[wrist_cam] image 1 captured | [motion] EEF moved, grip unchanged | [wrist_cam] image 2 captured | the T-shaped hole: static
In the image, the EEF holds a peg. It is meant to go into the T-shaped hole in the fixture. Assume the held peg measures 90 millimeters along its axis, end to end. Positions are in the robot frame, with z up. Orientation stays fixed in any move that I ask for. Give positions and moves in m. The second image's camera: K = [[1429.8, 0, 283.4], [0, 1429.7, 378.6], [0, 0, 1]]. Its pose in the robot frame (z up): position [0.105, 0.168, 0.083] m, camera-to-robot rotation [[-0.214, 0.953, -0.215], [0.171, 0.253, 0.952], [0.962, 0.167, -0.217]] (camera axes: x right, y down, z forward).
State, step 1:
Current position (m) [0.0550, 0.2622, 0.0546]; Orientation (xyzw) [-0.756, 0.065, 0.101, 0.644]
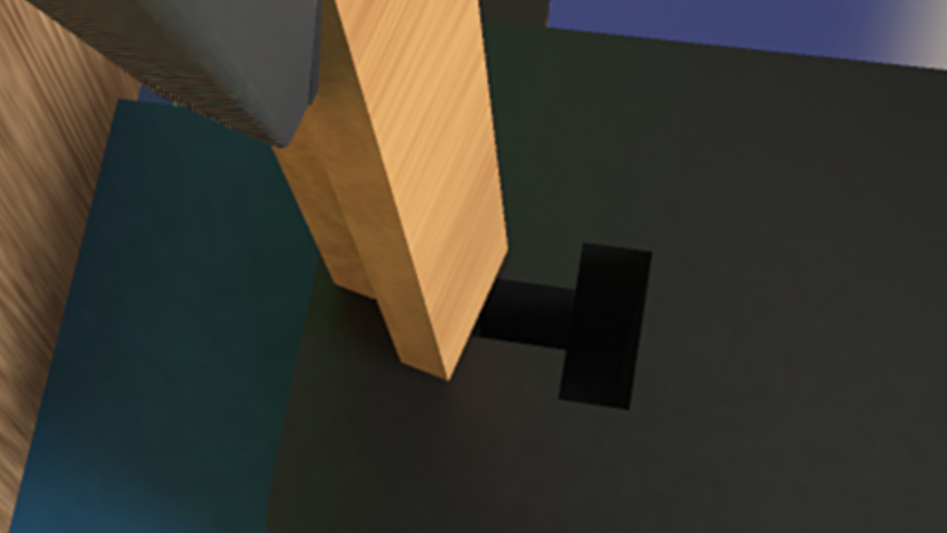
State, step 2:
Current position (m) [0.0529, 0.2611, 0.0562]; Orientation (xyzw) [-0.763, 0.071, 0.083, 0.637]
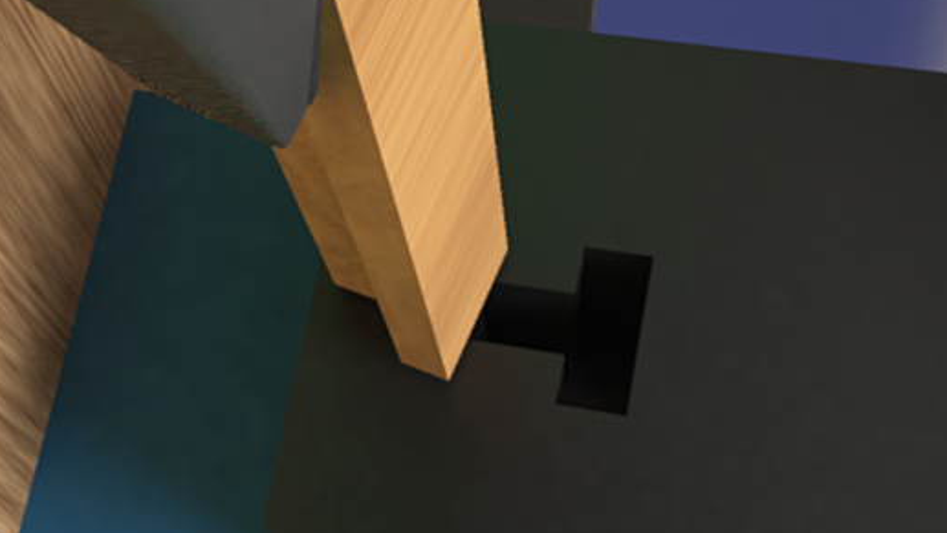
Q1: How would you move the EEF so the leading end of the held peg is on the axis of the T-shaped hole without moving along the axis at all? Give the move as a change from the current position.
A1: [0.0007, 0.0000, 0.0176]
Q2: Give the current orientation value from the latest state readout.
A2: [-0.763, 0.071, 0.083, 0.637]
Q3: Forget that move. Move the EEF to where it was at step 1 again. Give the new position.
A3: [0.0550, 0.2622, 0.0546]
